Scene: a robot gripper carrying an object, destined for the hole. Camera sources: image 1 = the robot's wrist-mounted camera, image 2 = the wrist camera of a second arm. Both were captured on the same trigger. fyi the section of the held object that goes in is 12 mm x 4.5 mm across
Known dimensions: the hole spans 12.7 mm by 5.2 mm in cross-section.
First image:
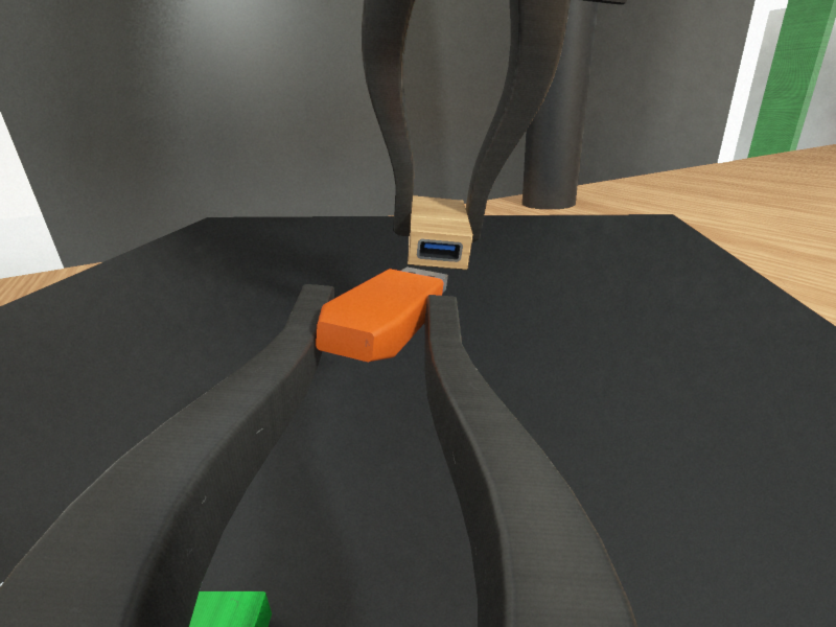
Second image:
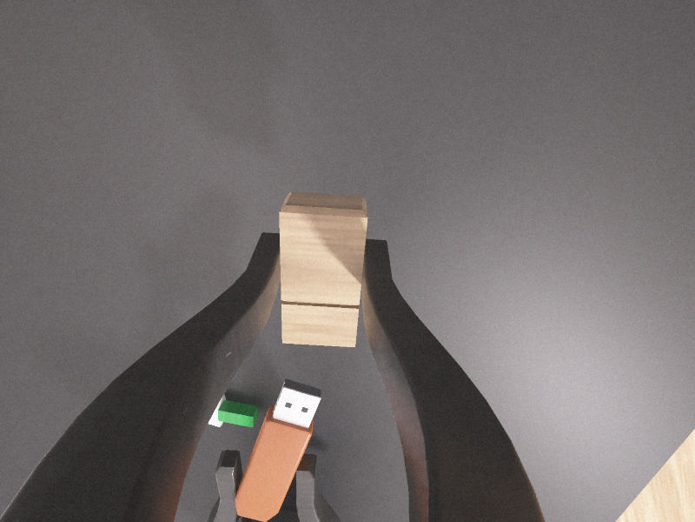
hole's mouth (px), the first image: (439, 250)
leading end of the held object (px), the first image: (426, 278)
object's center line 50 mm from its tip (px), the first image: (350, 336)
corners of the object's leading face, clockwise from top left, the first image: (406, 266), (448, 274), (446, 290), (404, 282)
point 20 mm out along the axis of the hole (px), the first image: (442, 278)
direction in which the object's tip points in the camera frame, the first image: [0.28, -0.28, 0.92]
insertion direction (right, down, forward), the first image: [0.00, -0.51, 0.86]
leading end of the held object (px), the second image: (303, 388)
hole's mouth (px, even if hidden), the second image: (320, 331)
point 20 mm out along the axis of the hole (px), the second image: (318, 383)
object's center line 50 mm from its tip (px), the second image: (255, 506)
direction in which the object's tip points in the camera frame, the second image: [0.36, -0.90, -0.26]
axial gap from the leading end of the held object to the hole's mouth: 0.0219 m
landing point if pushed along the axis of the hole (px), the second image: (303, 331)
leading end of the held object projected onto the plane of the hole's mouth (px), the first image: (425, 247)

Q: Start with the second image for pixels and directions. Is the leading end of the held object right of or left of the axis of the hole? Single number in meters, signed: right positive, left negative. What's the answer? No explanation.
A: -0.0046

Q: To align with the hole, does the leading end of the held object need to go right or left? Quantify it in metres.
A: right, 0.0046 m

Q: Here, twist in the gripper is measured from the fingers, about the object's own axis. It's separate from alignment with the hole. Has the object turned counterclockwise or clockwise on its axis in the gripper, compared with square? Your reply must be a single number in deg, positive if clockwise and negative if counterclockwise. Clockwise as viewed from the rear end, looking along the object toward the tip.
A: 2

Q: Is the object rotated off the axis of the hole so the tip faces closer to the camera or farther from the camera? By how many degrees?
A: farther, 11 degrees

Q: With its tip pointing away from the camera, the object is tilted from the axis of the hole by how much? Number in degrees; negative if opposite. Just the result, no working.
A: 11

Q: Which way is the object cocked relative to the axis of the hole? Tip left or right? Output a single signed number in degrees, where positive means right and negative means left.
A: 18

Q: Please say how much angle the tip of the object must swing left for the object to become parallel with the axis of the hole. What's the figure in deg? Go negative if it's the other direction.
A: 18
